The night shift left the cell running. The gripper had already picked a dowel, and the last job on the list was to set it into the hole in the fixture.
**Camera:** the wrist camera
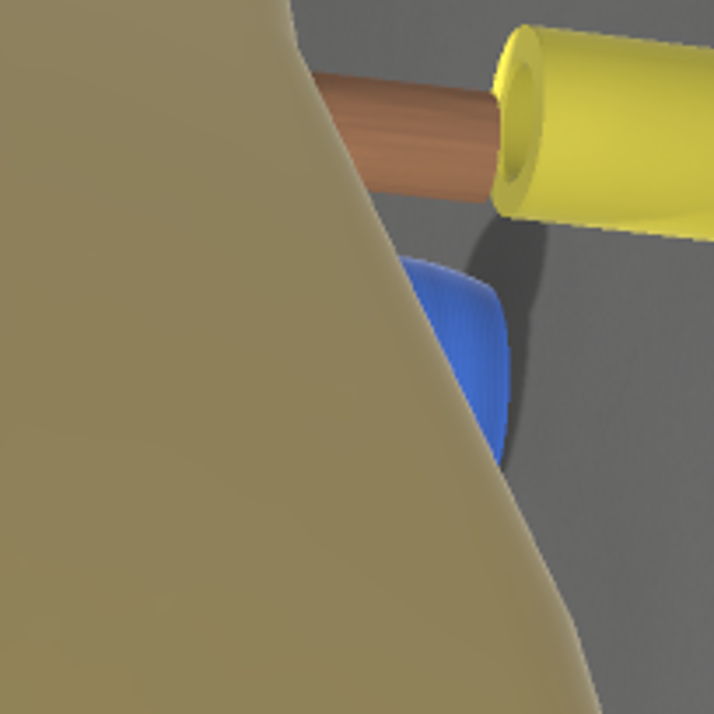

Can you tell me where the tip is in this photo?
[486, 147]

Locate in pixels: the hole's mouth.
[514, 120]

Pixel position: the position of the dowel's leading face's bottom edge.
[480, 203]

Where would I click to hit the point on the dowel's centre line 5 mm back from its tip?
[410, 139]

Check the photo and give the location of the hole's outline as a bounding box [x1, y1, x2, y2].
[497, 63, 532, 178]

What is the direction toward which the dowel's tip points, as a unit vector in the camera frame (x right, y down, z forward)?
[0.99, 0.12, 0.11]

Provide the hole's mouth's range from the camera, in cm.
18.9 cm

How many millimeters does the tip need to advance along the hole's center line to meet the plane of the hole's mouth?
2.3 mm

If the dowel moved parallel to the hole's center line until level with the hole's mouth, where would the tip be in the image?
[520, 151]

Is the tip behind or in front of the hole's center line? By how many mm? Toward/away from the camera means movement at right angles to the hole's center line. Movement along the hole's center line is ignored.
in front, 2.0 mm

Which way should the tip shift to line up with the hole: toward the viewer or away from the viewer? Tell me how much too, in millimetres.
away, 2.0 mm

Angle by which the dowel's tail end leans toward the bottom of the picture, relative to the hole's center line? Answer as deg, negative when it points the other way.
0

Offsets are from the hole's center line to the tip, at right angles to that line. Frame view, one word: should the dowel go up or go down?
up

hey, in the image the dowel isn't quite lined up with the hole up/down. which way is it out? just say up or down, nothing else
down

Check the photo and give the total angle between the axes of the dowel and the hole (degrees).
2°
